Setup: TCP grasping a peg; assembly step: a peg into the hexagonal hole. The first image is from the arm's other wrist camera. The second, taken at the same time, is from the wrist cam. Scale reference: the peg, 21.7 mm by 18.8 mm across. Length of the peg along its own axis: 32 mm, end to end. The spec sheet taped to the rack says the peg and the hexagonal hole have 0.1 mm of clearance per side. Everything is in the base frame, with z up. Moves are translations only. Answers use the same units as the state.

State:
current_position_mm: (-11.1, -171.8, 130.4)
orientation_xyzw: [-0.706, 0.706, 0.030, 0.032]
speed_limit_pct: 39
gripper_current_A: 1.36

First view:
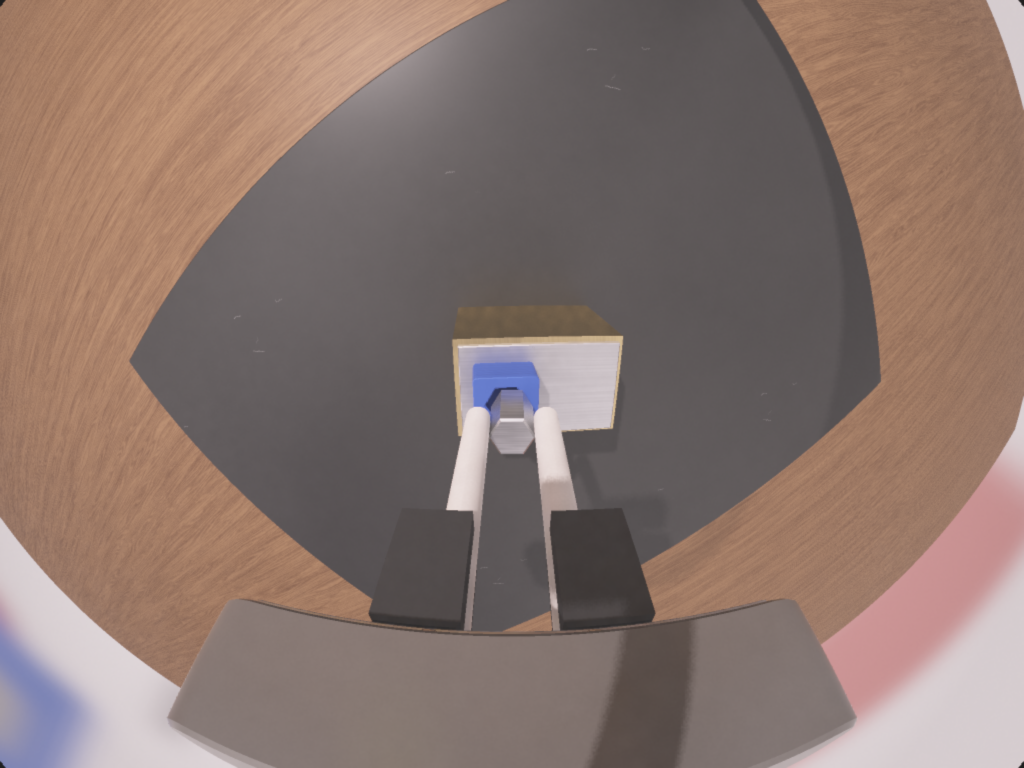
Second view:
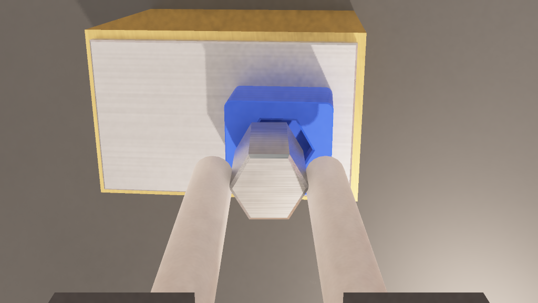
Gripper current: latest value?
1.36 A

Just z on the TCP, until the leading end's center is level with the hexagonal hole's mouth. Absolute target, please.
(-11.1, -171.8, 129.4)
